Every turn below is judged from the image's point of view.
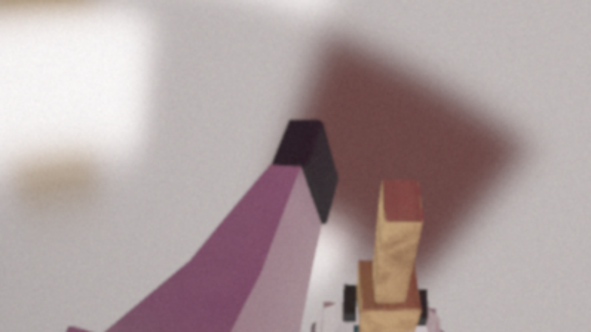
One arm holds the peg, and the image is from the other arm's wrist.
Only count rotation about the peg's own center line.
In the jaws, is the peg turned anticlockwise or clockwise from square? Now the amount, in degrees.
anticlockwise, 4.9°
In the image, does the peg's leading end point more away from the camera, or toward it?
toward
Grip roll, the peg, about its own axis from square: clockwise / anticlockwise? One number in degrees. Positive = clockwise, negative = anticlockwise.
-4.9
